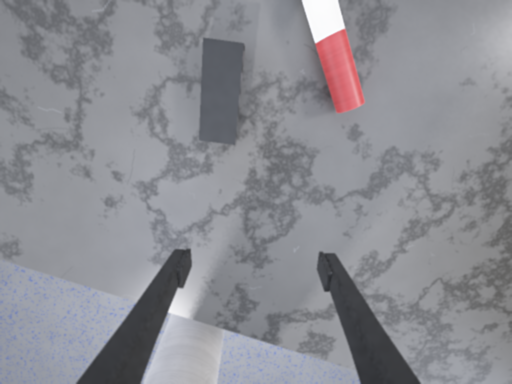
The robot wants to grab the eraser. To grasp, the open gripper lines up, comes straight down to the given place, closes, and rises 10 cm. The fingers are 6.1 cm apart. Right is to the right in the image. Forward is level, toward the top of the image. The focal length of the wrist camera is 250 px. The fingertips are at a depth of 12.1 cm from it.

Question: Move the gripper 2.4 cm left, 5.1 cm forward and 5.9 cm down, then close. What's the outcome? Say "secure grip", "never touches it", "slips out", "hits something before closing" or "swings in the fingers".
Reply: secure grip
